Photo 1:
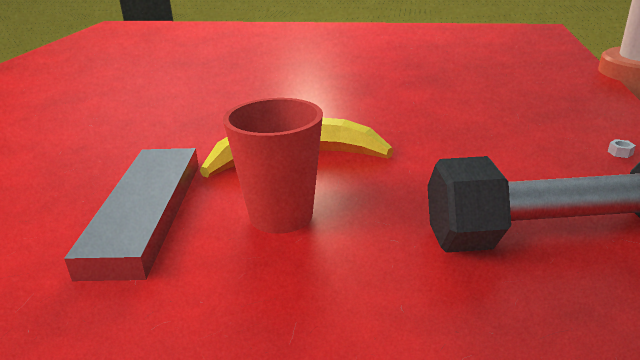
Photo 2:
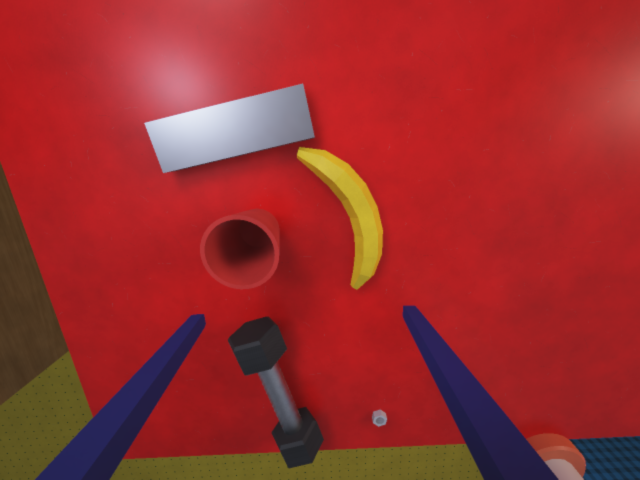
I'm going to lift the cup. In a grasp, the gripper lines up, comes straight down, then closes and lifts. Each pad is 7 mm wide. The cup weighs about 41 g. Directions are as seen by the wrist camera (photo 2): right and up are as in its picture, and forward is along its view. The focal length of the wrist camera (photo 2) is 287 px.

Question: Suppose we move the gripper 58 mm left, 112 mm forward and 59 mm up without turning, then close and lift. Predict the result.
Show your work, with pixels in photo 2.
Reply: Open fingertips: (189, 215) and (298, 210)
Their height above the table: 40 mm
Way in: clear.
The fingers overlap it by 34 mm from their tips.
They meet a corner or a slope.
That's too steep for friction to hold.
Answer: It slips out as the fingers close.
